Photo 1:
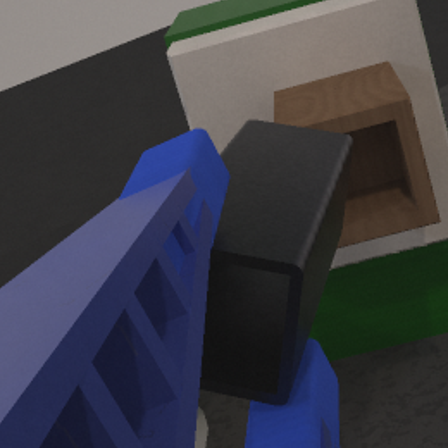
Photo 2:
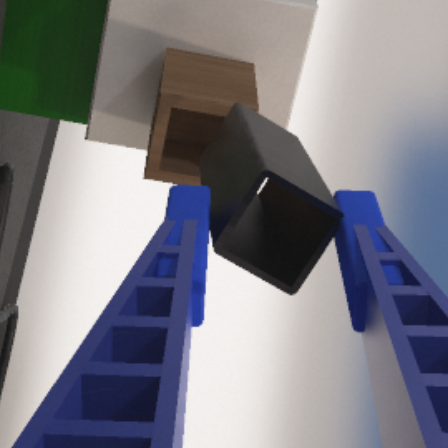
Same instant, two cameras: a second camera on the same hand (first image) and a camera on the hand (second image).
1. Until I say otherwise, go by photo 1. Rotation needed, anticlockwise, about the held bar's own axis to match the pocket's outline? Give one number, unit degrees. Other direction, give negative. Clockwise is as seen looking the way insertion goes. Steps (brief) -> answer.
Across its tip, its midline runs from (240, 169) to (347, 187)
Matched to the pocket, that would run from (241, 188) to (346, 168)
So it's rolled about 21° clockwise
Answer: 21
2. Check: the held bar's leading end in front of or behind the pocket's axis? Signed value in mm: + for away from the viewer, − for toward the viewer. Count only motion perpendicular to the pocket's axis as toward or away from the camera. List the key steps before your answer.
Photo 1: tip at (293, 178), pocket at (358, 178)
Photo 2: tip at (248, 151), pocket at (200, 145)
Let g be the gap along the axis, d the offset away from photo 1's camera, and s the offset to the right in photo 1
s ≈ -12.4 mm
In photo 1 it looks -3.0 mm out along the axis: 0.35 g + 0.93 d + 0.09 s = -3.0
In photo 2 it looks 1.3 mm out along the axis: 0.47 g - 0.21 d + 0.85 s = 1.3
Solving: g = 20.8 mm, d = -9.9 mm
Answer: -9.9
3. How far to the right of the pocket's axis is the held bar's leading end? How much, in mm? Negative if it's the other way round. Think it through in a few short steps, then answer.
Tip at (293, 178), pocket at (358, 178)
Gap along the axis ≈ 20.7 mm
Pushed straight in, it lands at (290, 144)
Its miss has a component of 60.8 px to the left
Scale that way ≈ 4.88 px/mm
Offset = 60.8 / 4.88 = 12.5 mm
Answer: -12.5
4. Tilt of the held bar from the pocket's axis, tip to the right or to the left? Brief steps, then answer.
Tip at (293, 178)
50 mm back along its center line: (223, 312)
If it were straight, that would be at (303, 312)
The difference has a component of 78.7 px to the left
At about 7.77 px/mm, that's 78.7 / 7.77 = 10.1 mm
Its rear end leans asin(10.1 / 50) = 12° that way, so its tip points to the right
Answer: Right
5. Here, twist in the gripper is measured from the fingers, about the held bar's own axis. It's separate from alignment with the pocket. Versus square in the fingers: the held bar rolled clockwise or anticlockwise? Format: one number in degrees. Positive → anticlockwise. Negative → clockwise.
-31
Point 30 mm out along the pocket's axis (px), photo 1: (375, 236)
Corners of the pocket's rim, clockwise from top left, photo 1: (298, 145), (395, 119), (418, 210), (323, 234)
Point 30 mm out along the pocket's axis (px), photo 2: (198, 202)
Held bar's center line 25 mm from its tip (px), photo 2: (261, 185)
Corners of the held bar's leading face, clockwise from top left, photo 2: (236, 100), (301, 138), (259, 202), (195, 164)
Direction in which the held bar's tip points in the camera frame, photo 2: [-0.08, -0.15, 0.99]
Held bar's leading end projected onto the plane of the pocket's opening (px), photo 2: (245, 116)
